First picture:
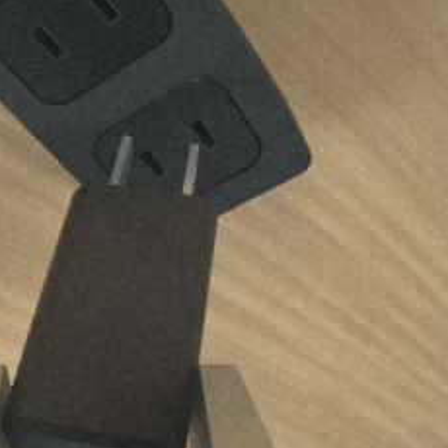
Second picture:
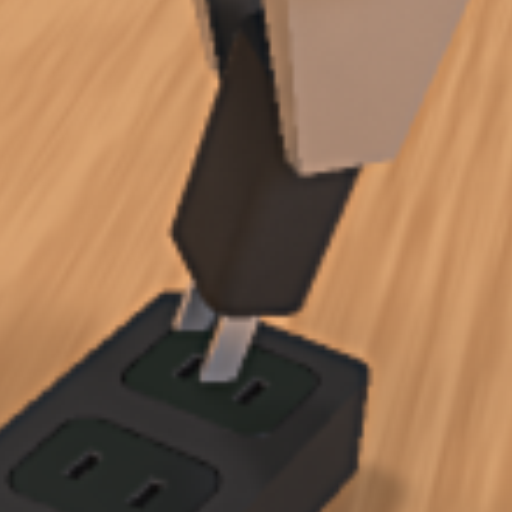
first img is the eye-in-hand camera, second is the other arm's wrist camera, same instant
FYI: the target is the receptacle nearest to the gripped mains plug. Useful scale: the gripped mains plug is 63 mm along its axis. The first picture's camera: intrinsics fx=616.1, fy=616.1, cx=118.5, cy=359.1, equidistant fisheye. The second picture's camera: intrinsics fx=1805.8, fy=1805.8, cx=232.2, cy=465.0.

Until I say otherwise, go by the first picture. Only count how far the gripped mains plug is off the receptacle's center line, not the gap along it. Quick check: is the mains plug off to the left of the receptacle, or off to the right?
It's off to the left.
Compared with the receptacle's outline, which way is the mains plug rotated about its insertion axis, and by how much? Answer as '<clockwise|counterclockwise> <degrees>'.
clockwise 36
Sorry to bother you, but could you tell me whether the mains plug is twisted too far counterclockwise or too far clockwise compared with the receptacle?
Clockwise
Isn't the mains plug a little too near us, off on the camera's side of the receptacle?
Yes
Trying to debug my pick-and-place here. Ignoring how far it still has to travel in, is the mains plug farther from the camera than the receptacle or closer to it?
Closer
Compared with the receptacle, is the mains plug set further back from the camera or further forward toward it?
Further forward
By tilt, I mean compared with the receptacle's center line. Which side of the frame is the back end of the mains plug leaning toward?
Left
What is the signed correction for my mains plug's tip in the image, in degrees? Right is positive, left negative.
-12°
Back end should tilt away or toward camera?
toward
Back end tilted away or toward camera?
away
